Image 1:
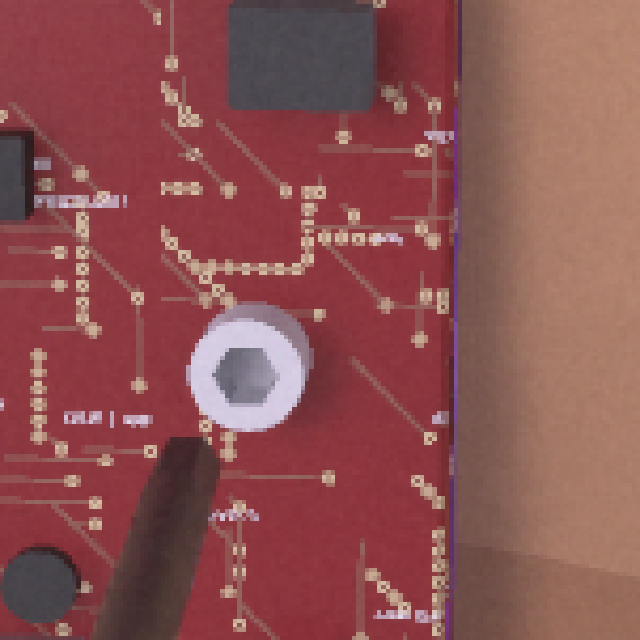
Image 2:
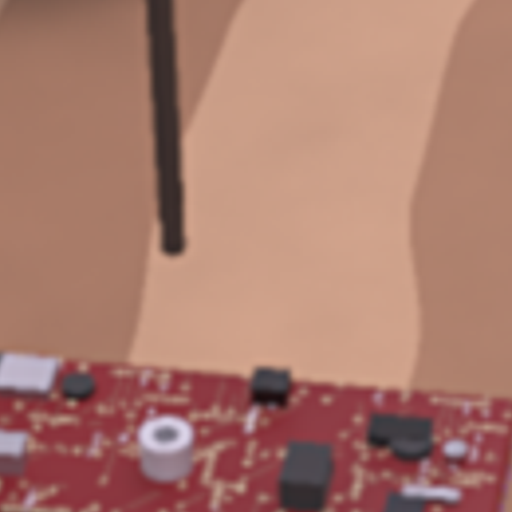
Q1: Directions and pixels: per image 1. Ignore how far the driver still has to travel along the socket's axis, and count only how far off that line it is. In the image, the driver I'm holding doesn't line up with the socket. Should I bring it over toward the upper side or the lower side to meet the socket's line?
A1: lower
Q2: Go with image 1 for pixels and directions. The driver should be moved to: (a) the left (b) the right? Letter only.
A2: a
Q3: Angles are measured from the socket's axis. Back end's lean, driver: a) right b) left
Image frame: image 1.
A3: a
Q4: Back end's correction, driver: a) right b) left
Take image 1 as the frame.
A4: b
